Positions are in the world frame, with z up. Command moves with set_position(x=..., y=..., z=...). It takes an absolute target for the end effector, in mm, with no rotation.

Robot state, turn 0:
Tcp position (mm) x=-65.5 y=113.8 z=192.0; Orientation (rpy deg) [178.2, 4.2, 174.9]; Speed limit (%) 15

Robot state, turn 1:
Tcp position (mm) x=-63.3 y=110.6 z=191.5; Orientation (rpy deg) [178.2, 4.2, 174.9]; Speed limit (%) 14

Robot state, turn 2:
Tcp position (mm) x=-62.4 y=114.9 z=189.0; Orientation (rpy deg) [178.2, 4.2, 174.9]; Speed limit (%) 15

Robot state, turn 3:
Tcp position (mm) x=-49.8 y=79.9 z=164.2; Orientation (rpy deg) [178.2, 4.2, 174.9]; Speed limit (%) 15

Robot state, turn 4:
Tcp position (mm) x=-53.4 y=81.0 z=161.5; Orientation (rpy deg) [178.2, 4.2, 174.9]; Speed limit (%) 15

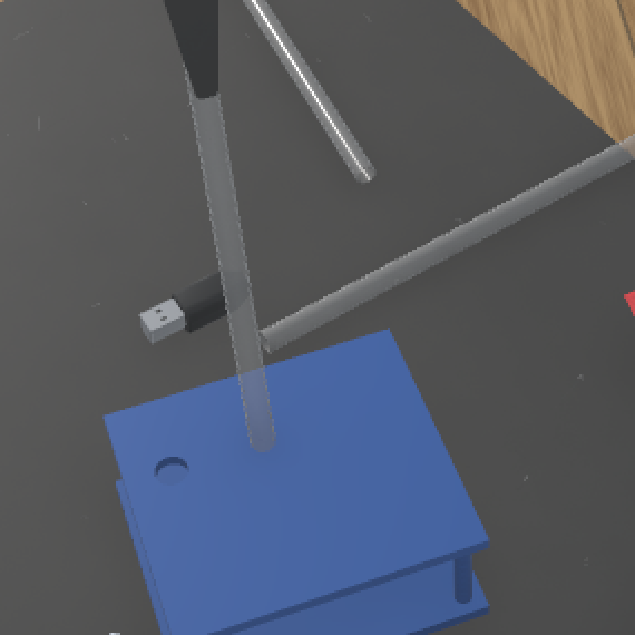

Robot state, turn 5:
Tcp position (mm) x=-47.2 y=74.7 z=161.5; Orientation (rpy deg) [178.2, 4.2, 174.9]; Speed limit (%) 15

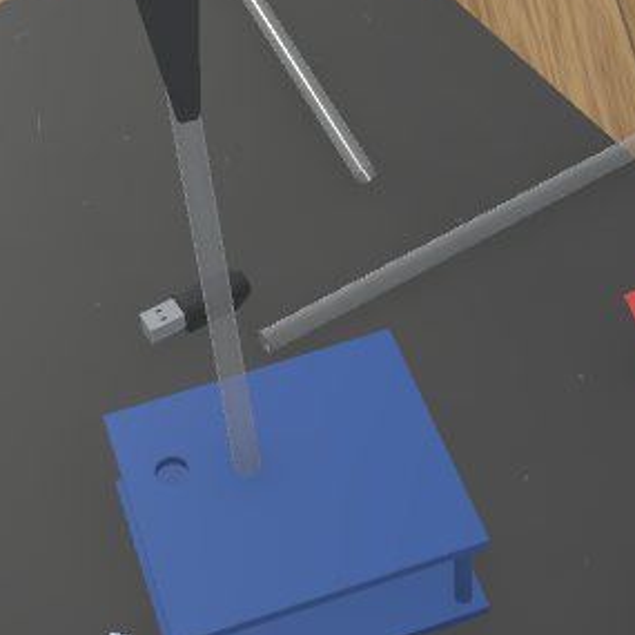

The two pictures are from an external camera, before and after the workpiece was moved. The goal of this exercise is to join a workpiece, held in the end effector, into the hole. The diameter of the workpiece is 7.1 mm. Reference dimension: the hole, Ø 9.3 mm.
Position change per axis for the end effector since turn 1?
x=16.1 y=-35.9 z=-30.0

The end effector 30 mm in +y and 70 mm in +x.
set_position(x=22.8, y=104.7, z=161.5)

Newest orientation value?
[178.2, 4.2, 174.9]
